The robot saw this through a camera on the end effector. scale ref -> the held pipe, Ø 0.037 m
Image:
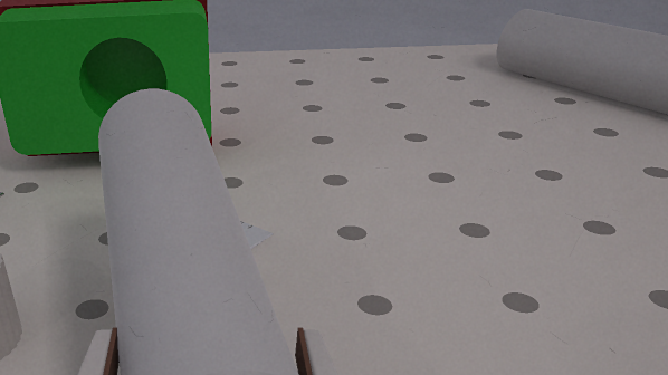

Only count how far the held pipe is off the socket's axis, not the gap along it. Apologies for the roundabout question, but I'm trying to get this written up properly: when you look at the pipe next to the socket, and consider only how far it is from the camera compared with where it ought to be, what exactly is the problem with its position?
It's too close to the camera
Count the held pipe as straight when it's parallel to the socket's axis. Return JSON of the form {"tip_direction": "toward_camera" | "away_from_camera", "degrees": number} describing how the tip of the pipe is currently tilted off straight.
{"tip_direction": "toward_camera", "degrees": 3.3}
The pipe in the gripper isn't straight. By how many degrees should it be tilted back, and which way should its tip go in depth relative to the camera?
3.3°, tip away from the camera
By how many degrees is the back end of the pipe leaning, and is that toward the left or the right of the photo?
8.2°, toward the right.
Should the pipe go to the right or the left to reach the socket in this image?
The left
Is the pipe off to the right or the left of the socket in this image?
The right
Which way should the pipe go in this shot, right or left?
It should go left.
